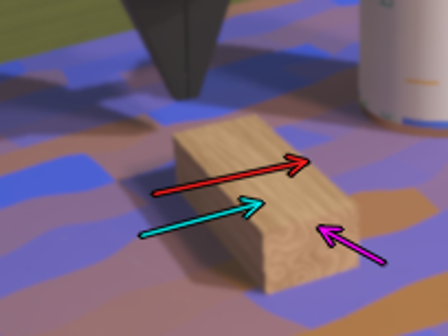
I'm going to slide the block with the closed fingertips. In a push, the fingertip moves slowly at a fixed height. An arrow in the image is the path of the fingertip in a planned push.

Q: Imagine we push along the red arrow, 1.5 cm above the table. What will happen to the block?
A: It slides, and turns clockwise by about 55° (seen from above).

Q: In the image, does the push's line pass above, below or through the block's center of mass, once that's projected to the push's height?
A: Above it

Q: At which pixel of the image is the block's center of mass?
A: [260, 196]

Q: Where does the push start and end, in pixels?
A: From [154, 194] to [305, 161]
